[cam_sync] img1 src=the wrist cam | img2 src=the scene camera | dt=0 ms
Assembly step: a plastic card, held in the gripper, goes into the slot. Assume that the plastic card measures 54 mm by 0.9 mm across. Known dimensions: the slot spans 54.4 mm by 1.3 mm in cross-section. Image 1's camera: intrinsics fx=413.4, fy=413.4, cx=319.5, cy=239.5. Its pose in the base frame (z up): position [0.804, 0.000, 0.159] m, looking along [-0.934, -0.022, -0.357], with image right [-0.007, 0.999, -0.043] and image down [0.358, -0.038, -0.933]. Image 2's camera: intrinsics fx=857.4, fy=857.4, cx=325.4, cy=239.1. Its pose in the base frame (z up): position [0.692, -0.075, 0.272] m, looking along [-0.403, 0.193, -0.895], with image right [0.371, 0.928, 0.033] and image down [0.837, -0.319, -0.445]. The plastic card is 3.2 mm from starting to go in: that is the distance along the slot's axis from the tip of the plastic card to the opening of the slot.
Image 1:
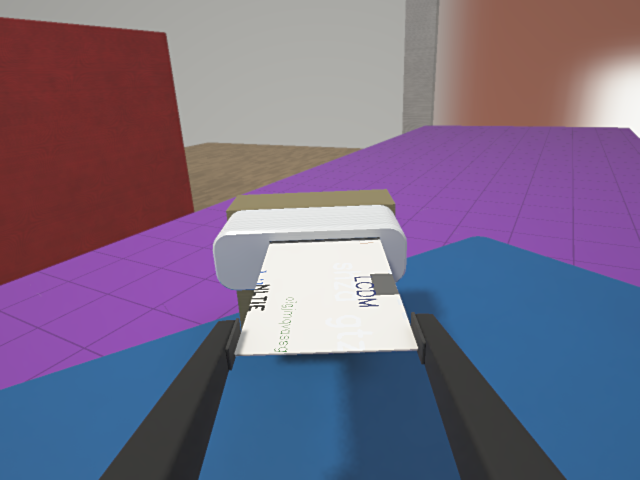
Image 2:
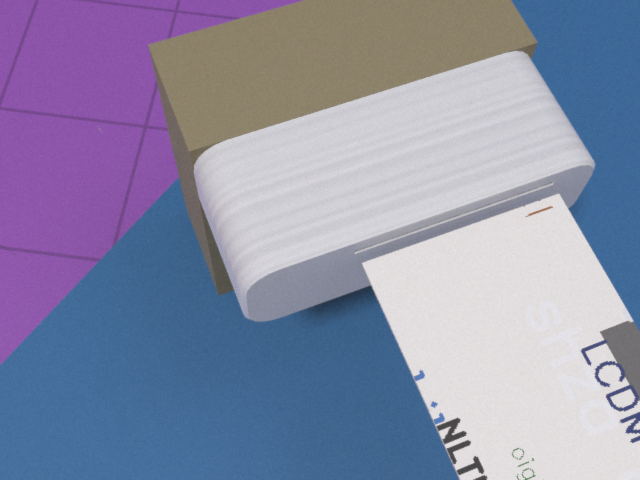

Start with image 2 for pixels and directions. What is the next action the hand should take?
It's lined up and straight, so push it straight in.
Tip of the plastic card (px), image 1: (324,243)
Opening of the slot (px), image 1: (324,240)
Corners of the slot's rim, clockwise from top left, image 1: (271,241), (377,237), (377,239), (271,243)
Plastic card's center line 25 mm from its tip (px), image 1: (324,264)
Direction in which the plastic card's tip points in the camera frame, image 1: [0.01, -0.37, 0.93]
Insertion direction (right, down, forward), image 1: [0.01, -0.36, 0.93]
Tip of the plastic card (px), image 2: (462,227)
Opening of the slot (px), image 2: (456,216)
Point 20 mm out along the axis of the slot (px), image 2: (493,285)
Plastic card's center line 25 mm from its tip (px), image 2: (508,316)
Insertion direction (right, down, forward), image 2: [-0.37, -0.84, 0.40]
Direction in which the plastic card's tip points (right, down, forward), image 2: [-0.37, -0.84, 0.39]
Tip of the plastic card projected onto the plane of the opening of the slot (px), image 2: (456,216)
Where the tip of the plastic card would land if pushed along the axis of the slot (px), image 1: (324,240)
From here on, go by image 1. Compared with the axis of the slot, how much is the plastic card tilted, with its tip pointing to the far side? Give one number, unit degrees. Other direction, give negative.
-1
